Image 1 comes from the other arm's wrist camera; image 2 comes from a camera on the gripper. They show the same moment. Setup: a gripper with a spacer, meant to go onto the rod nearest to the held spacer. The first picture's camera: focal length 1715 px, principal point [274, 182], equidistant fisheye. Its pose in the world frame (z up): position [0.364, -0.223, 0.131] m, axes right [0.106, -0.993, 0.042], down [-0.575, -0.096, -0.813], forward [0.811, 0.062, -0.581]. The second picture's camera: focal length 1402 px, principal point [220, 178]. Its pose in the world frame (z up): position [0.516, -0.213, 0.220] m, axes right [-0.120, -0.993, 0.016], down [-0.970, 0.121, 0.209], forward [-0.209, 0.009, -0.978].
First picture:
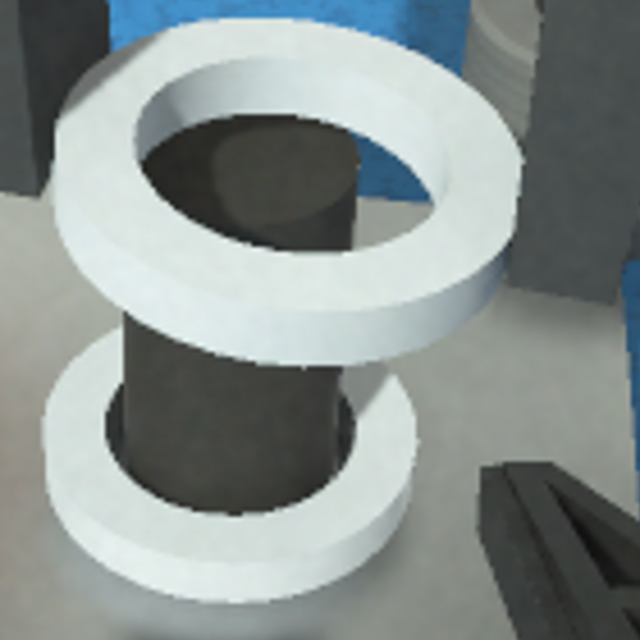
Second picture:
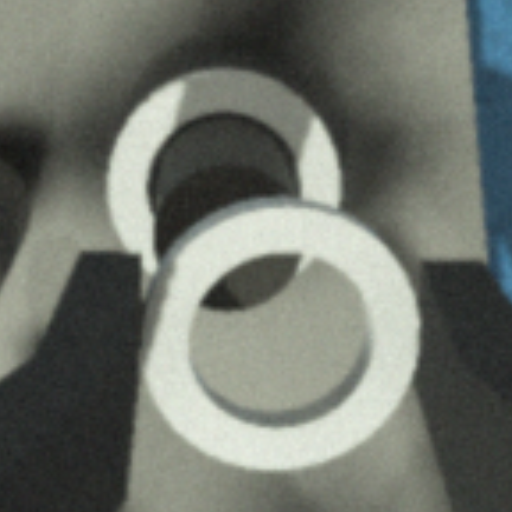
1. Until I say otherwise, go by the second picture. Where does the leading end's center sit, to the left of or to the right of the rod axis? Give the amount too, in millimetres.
right, 4.2 mm
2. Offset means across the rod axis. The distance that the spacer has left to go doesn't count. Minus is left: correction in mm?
-4.2 mm
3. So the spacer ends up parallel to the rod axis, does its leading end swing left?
no
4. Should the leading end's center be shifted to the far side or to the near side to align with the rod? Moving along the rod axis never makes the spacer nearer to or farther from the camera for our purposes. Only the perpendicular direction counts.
near side
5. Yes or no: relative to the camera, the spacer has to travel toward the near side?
Yes
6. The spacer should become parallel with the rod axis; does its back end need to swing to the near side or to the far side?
near side
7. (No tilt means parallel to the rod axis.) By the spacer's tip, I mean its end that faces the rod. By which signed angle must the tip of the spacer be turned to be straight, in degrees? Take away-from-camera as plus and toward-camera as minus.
+2.5°
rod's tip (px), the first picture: [240, 153]
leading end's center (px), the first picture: [284, 205]
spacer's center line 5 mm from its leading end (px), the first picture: [292, 150]
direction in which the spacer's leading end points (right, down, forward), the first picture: [-0.11, 0.78, 0.62]
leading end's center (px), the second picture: [275, 326]
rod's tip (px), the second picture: [228, 239]
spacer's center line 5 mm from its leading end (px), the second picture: [281, 341]
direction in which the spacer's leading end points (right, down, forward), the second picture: [-0.10, -0.24, 0.97]
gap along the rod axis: 3.3 mm
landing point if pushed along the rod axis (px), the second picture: [274, 318]
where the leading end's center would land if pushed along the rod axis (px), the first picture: [282, 243]
